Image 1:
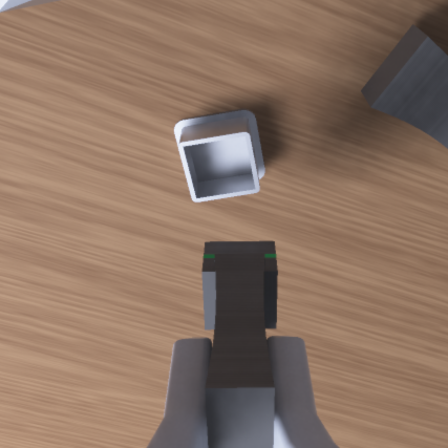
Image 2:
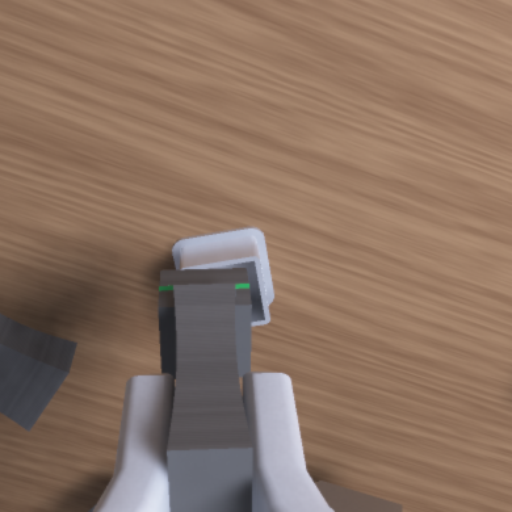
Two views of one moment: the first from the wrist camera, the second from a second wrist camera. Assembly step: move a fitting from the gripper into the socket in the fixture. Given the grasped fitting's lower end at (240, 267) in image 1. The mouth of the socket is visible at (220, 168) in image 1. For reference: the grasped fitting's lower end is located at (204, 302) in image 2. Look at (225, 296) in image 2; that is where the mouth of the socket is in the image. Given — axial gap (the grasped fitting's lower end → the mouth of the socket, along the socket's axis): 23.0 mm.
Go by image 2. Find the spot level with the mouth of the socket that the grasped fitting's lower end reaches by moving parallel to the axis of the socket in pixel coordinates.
(203, 242)
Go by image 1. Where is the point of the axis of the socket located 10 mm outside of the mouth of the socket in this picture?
(219, 188)
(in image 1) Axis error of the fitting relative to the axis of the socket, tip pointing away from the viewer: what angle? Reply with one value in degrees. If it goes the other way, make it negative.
3
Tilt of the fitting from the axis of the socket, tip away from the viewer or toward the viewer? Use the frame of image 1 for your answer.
Away
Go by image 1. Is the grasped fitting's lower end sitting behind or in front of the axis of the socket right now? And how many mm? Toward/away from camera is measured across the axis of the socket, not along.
Behind, 14.6 mm
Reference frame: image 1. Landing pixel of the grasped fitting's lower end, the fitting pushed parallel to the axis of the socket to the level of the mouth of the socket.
(238, 212)
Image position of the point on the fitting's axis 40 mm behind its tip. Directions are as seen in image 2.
(210, 485)
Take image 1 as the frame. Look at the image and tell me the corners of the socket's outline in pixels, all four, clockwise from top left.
(182, 146), (245, 136), (255, 189), (196, 198)
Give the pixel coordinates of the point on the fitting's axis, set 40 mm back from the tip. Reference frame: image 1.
(240, 416)
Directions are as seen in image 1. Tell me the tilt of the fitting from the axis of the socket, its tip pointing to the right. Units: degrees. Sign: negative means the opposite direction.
1
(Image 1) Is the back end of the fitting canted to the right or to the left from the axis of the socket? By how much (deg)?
Left, 1°
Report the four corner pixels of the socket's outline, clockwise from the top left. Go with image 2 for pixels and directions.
(184, 272), (254, 260), (265, 320), (197, 330)
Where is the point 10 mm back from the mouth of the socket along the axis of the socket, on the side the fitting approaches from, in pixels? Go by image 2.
(227, 322)
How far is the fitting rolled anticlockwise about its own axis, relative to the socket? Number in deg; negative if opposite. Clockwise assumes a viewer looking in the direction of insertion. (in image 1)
-9
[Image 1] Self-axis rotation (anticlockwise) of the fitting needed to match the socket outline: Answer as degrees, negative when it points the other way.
9
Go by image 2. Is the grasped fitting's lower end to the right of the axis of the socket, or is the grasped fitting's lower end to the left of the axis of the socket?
Left
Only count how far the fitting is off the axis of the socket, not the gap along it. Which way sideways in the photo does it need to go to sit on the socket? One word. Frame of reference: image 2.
right
